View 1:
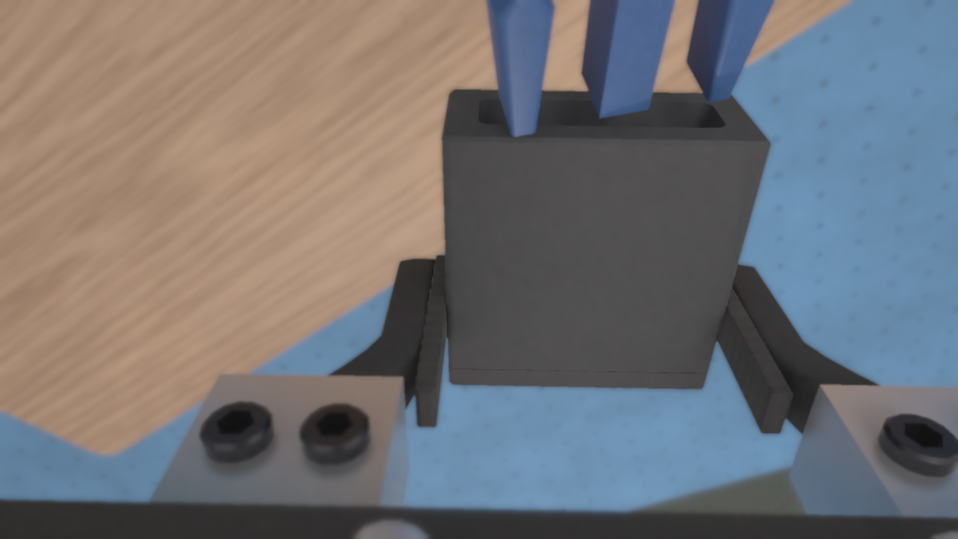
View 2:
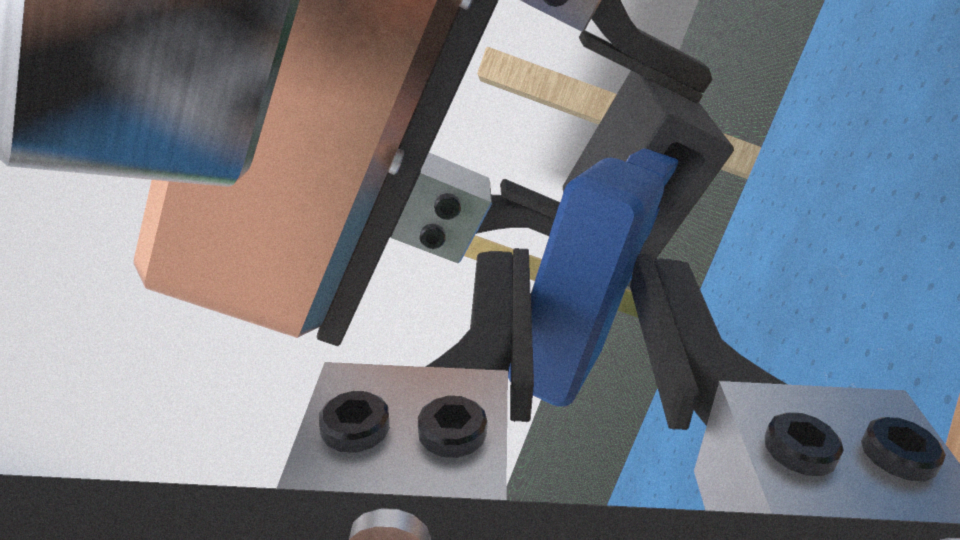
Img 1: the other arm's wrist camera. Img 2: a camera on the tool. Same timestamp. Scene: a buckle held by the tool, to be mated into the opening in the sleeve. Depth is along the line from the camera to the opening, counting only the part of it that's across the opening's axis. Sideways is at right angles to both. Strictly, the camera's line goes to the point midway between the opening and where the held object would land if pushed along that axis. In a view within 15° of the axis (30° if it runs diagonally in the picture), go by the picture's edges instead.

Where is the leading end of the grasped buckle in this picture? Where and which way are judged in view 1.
[613, 94]
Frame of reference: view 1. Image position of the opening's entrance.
[598, 112]
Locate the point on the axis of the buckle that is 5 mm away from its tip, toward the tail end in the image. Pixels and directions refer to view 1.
[620, 55]
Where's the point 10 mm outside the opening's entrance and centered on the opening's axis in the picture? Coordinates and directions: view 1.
[609, 15]
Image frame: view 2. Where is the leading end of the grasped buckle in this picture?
[637, 213]
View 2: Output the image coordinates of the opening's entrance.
[649, 208]
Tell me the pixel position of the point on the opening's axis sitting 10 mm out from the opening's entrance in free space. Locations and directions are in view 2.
[659, 234]
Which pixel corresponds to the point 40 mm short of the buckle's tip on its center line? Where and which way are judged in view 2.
[581, 285]
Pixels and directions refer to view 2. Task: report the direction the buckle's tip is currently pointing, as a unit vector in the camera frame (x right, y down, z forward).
[0.38, -0.30, 0.88]
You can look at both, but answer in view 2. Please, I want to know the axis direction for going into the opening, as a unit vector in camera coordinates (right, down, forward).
[0.03, -0.52, 0.85]
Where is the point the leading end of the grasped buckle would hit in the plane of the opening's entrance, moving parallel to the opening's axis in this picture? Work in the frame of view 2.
[635, 206]
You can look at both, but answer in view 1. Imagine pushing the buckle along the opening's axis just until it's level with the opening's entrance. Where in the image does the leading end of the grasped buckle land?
[609, 122]
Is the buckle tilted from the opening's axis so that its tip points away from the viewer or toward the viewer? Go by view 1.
Away
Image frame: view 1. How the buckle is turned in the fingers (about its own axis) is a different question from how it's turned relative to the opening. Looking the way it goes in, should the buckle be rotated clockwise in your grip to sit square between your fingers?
No
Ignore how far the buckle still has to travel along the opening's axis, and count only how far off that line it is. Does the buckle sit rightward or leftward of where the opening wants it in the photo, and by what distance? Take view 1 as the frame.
Rightward, 1 mm
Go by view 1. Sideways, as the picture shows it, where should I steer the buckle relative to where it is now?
Further left
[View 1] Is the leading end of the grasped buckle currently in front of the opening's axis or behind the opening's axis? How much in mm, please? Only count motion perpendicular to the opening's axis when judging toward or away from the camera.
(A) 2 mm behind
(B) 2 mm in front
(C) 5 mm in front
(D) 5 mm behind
B
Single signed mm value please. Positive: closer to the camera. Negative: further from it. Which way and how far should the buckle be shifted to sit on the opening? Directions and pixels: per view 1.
-2
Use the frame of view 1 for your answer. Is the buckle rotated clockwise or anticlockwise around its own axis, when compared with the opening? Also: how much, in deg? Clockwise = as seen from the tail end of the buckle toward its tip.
Anticlockwise, 12°
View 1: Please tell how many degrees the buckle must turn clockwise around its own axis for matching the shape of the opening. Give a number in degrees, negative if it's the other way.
+12
